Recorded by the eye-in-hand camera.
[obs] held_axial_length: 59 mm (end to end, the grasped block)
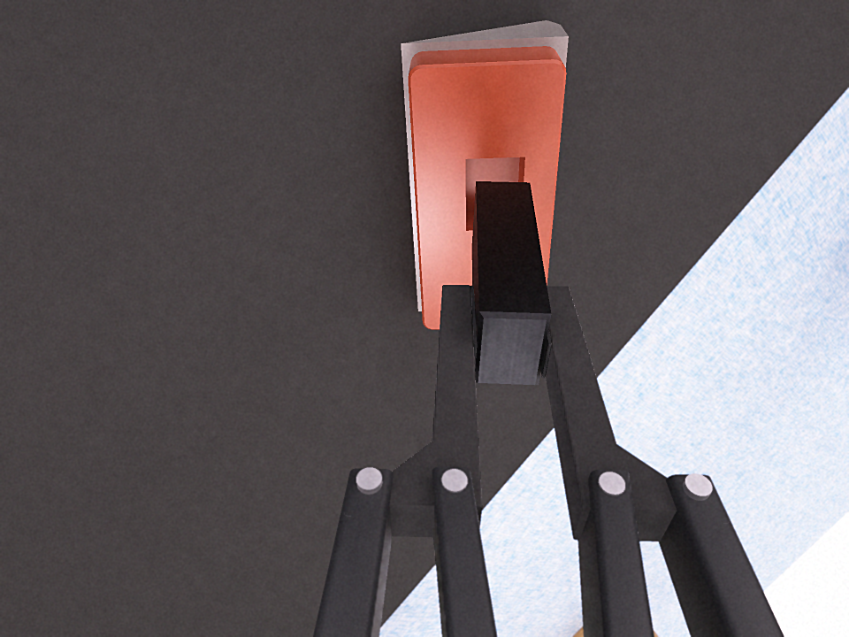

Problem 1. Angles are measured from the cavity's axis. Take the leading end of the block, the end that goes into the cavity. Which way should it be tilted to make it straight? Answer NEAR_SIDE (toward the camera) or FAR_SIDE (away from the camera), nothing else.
FAR_SIDE

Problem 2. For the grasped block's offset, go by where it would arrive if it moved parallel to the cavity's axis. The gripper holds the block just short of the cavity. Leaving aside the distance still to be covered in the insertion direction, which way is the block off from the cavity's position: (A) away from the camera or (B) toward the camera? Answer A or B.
B

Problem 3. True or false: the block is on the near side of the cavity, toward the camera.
True

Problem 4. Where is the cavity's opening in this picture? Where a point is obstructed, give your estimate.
[494, 195]

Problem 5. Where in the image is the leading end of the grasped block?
[499, 214]

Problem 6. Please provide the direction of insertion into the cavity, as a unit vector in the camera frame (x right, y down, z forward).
[0.03, -0.60, 0.80]

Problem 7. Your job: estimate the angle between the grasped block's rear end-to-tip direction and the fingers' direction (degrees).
2.2

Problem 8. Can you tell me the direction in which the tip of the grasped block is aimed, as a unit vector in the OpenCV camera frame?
[0.05, -0.66, 0.75]

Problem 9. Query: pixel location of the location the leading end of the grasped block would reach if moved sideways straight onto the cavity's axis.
[499, 227]

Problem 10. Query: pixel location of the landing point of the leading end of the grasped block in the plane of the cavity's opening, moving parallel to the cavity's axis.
[494, 182]

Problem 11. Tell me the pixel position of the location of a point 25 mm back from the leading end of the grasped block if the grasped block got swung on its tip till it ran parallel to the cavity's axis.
[506, 257]
